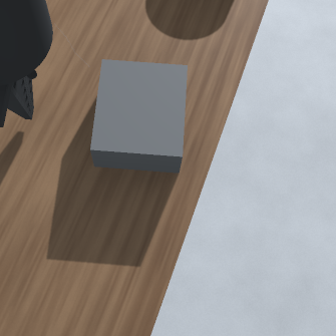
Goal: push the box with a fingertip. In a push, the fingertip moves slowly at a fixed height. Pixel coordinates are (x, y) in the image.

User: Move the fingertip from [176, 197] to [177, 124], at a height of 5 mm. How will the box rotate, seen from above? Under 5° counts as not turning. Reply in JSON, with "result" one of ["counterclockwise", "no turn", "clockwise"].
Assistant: {"result": "counterclockwise"}
